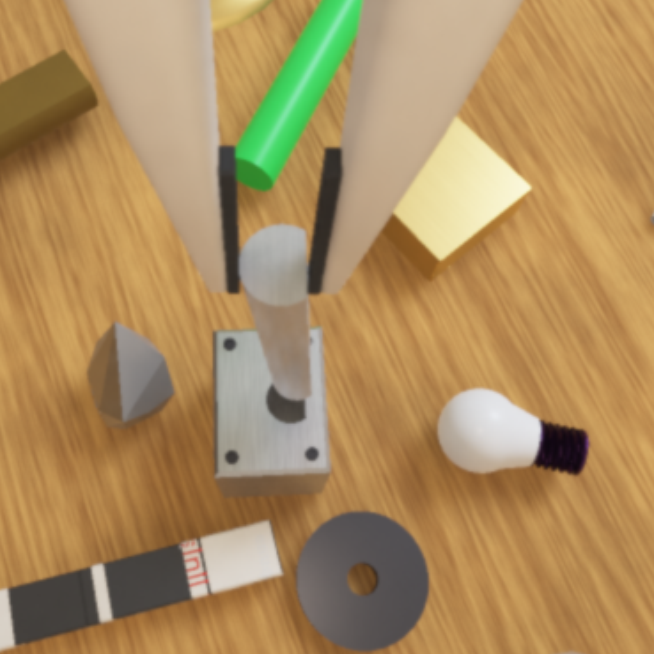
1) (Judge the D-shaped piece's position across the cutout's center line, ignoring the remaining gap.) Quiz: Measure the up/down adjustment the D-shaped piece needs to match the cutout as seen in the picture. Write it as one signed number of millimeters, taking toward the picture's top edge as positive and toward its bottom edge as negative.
-1.2 mm
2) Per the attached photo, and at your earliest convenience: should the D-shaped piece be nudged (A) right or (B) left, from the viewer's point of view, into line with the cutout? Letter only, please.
B
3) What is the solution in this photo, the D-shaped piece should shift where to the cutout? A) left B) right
A
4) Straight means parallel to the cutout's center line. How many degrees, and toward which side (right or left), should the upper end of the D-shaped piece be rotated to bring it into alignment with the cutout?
3° to the right
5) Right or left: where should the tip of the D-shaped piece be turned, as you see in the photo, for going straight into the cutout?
left
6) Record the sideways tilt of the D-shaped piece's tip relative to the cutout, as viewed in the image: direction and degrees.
Right, 3°
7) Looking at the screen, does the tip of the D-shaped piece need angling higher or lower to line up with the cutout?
Lower
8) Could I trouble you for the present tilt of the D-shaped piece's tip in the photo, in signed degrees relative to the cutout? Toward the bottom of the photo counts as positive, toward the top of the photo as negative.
-5°
